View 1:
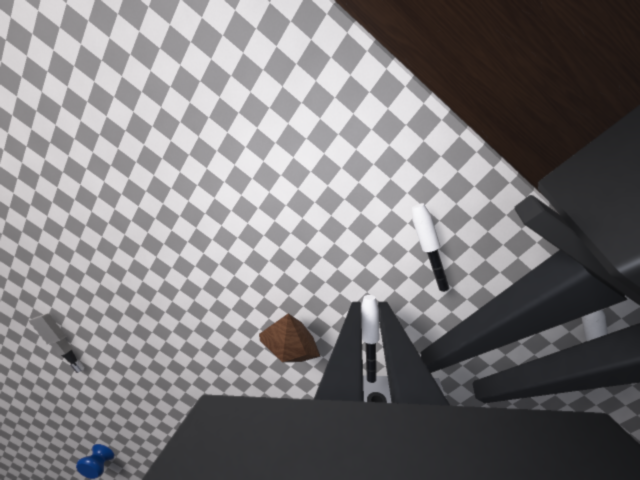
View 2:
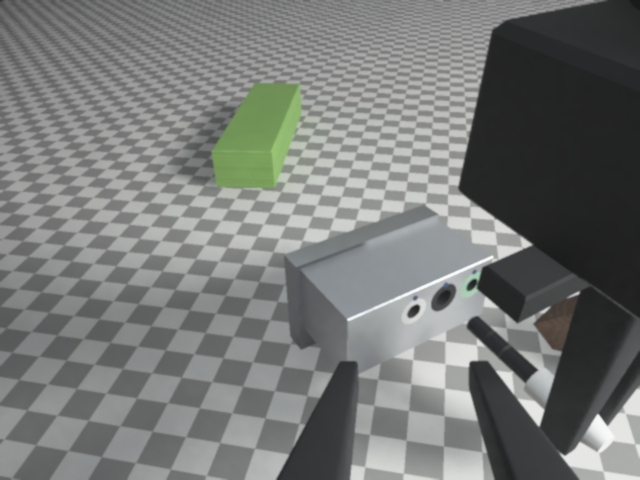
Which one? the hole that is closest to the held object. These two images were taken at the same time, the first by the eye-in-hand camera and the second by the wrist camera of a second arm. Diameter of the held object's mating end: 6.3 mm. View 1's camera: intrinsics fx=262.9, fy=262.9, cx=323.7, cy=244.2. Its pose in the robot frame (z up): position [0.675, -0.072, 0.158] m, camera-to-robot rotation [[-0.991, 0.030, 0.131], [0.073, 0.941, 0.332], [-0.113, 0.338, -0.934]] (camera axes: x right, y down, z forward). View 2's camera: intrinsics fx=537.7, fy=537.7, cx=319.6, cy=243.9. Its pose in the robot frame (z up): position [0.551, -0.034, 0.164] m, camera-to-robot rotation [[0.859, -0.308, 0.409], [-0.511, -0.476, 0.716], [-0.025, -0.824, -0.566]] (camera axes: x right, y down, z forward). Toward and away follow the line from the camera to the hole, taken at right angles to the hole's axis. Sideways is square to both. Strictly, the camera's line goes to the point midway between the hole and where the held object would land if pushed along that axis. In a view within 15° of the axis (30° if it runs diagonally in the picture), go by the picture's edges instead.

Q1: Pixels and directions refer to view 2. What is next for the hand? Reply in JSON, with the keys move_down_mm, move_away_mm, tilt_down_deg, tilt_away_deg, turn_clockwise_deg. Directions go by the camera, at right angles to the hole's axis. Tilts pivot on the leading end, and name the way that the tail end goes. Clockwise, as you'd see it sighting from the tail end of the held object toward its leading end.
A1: {"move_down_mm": -0.3, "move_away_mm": -4.7, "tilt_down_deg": -3, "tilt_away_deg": -4, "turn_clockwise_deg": 0}
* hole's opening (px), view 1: [376, 400]
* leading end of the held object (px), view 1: [371, 380]
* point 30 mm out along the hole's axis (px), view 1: [376, 362]
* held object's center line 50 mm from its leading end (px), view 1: [369, 308]
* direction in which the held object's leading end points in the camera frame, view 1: [0.06, 0.97, 0.25]
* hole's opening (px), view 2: [443, 297]
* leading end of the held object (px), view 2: [471, 321]
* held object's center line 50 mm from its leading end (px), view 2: [586, 426]
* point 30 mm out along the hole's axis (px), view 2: [504, 346]
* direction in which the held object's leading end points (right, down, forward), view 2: [-0.51, -0.55, 0.66]
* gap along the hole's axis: 12 mm
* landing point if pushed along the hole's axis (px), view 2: [448, 302]
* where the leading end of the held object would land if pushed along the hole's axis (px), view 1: [371, 395]
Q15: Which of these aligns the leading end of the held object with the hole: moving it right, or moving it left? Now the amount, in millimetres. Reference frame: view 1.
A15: right, 3 mm
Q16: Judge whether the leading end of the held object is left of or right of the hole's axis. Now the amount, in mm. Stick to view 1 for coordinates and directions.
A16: left, 3 mm
